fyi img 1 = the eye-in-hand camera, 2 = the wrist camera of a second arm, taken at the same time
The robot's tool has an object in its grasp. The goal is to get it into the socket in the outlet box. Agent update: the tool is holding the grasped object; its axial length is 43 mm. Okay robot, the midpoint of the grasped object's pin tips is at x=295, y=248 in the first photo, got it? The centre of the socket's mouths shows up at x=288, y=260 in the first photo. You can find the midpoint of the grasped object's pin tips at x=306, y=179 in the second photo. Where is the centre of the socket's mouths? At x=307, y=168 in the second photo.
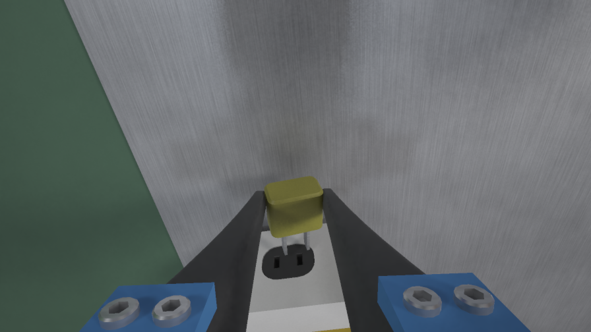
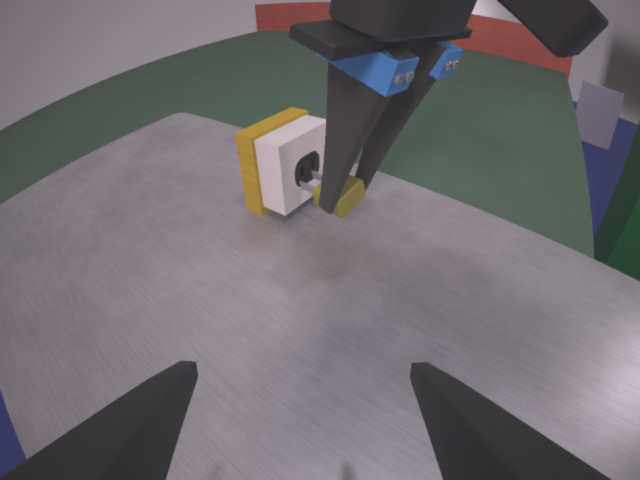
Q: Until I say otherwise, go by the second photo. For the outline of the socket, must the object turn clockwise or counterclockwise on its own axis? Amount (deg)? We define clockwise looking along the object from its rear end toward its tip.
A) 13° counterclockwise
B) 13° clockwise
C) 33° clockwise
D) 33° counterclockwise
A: B

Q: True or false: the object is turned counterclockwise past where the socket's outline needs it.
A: True

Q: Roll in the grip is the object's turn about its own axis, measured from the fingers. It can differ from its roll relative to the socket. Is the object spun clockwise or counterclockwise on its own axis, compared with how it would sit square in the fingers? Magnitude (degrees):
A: counterclockwise, 14°

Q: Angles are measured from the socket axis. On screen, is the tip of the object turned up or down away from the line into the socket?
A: up

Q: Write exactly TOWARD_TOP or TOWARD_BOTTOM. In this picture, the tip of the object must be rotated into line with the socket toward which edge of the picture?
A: TOWARD_BOTTOM

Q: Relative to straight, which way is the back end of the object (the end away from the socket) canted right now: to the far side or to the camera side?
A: Camera side
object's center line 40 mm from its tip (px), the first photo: x=293, y=192
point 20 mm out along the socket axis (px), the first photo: x=281, y=234
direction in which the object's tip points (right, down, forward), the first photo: [0.03, 0.83, 0.55]
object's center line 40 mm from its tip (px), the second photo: x=349, y=198
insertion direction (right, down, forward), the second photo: [-0.80, -0.36, 0.48]
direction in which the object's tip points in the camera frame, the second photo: [-0.72, -0.40, 0.56]
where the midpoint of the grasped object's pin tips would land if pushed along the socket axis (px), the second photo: x=304, y=178
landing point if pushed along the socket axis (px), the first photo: x=296, y=251
